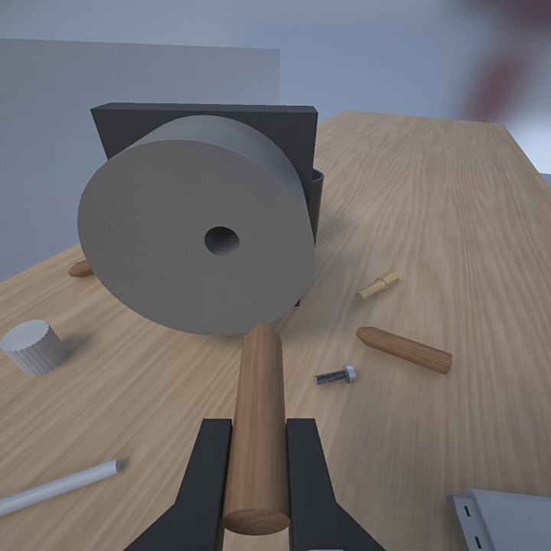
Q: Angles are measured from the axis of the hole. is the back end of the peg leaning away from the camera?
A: no

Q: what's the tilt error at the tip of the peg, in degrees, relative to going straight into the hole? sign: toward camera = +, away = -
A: -8°

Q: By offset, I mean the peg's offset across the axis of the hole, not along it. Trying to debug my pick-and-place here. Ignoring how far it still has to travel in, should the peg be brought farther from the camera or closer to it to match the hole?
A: Closer

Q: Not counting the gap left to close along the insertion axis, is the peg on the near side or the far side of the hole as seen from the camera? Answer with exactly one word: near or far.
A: far

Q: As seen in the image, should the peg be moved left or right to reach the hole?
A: Left
